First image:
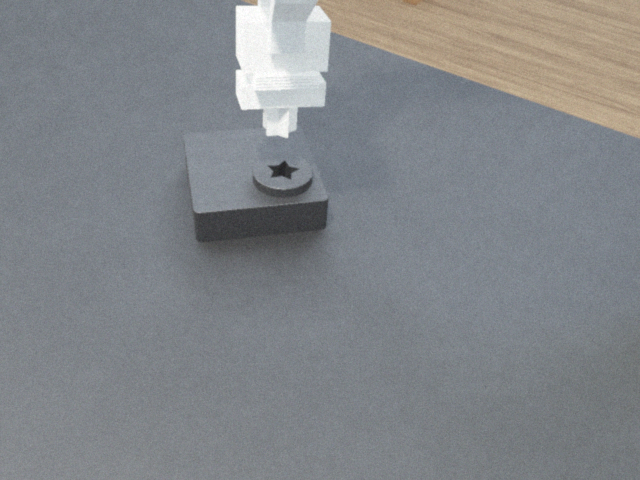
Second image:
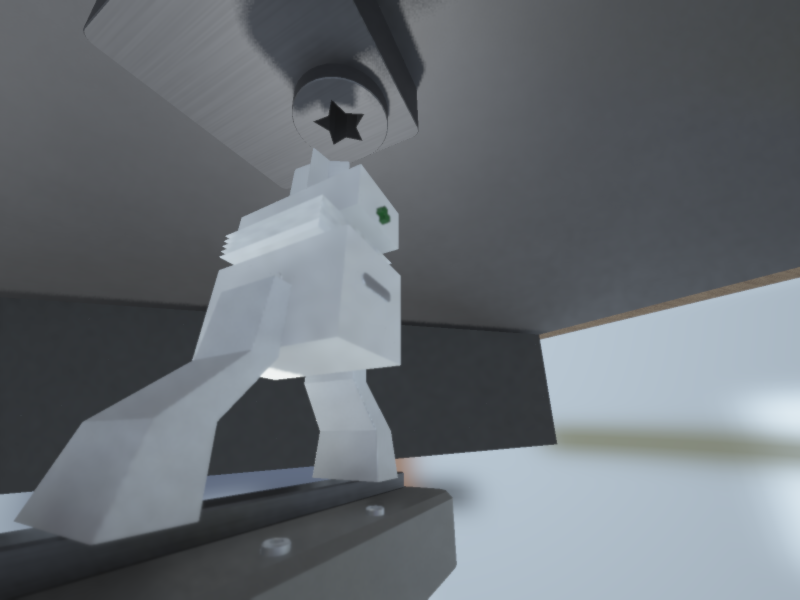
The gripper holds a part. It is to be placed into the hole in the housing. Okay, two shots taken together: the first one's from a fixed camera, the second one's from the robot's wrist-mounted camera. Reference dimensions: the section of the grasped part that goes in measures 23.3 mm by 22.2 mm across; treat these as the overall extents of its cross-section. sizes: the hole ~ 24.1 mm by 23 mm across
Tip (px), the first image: (278, 130)
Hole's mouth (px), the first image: (282, 170)
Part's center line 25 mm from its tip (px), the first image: (280, 97)
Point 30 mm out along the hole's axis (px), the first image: (283, 134)
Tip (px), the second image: (325, 172)
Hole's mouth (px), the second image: (341, 125)
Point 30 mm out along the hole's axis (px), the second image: (338, 178)
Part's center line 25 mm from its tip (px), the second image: (318, 219)
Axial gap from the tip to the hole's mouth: 29.8 mm
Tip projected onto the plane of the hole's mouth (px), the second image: (329, 117)
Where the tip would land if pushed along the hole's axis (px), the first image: (278, 166)
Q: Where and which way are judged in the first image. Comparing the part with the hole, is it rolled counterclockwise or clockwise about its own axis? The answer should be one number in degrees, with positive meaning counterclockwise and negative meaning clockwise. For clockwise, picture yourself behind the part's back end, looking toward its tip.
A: 0
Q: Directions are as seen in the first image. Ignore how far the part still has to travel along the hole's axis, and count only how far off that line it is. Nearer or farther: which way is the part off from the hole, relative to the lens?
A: Farther
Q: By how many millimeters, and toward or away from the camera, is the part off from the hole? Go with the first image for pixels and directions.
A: 4.9 mm away from the camera.
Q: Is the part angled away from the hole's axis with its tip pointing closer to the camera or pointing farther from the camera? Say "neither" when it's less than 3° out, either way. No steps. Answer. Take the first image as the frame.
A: Closer
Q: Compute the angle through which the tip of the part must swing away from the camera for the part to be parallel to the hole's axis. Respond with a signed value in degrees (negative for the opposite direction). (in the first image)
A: 7
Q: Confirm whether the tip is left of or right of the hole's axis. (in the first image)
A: Left
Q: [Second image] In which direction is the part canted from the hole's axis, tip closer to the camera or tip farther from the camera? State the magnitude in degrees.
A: 6° farther
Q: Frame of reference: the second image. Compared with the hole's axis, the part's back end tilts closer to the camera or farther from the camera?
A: Closer
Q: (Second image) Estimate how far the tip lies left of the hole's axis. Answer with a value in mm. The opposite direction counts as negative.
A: 5.3
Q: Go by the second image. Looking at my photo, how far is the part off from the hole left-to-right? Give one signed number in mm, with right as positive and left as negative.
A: -5.3 mm
